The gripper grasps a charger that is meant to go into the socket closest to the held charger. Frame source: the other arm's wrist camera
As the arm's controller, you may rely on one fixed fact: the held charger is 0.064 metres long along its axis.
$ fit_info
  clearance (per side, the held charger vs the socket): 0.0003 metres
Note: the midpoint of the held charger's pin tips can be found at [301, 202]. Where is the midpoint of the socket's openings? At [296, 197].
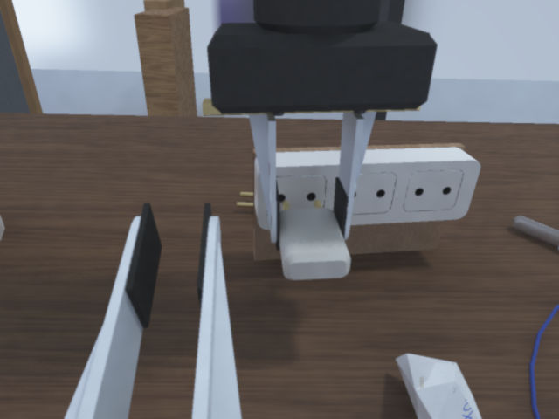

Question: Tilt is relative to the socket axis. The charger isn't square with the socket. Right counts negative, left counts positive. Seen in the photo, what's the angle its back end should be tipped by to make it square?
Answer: -4°
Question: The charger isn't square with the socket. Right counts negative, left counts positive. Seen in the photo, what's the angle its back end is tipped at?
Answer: 4°
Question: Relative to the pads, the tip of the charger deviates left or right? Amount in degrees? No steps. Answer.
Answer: 0 deg
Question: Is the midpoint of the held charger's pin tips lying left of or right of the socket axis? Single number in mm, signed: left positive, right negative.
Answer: -1.8
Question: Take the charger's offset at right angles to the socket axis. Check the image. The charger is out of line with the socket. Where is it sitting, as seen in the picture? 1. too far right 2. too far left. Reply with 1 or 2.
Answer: 1
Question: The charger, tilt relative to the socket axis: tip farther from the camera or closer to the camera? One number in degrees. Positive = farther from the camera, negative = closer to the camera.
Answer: 1
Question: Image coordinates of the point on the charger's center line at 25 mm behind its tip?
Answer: [306, 225]
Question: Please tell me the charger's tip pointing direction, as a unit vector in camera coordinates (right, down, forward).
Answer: [-0.07, -0.50, 0.86]
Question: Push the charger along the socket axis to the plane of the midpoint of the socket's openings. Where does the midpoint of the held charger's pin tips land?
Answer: [299, 197]
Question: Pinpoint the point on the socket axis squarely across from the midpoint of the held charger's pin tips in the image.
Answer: [298, 202]
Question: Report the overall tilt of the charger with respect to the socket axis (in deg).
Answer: 4
